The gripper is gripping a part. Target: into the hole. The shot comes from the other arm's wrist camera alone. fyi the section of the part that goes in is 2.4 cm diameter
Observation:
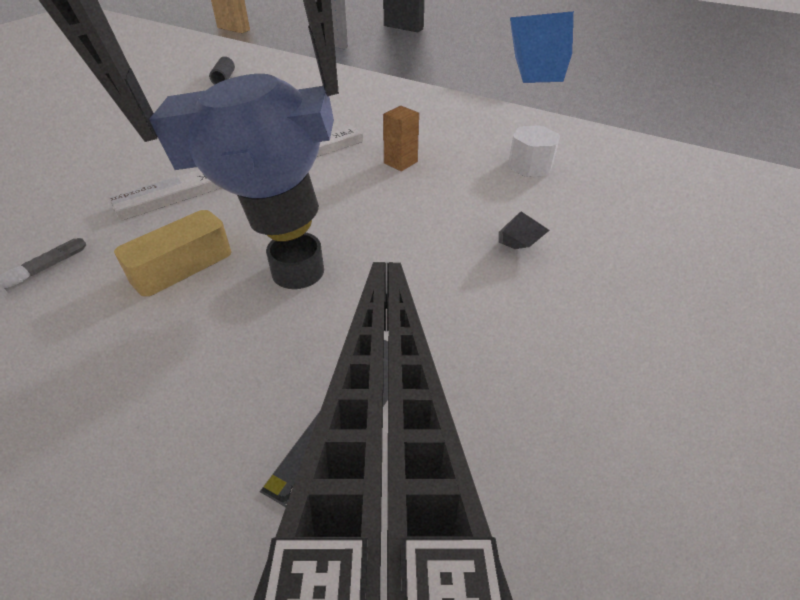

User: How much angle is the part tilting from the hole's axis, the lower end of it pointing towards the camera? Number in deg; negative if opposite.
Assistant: 2

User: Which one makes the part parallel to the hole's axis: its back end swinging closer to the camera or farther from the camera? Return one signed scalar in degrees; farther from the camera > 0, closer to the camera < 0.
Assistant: -2

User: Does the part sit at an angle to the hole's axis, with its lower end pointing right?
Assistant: yes

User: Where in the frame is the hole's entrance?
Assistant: (293, 247)

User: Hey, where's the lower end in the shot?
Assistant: (289, 226)

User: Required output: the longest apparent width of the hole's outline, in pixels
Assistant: 48

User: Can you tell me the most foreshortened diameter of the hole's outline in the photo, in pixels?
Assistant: 29

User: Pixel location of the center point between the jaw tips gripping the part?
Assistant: (243, 111)

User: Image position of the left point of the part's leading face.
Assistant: (266, 232)

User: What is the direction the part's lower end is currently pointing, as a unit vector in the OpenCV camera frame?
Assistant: [0.14, 0.71, 0.69]

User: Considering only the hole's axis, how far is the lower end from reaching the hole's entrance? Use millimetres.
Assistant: 14.4 mm

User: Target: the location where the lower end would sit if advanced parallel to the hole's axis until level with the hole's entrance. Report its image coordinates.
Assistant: (293, 249)
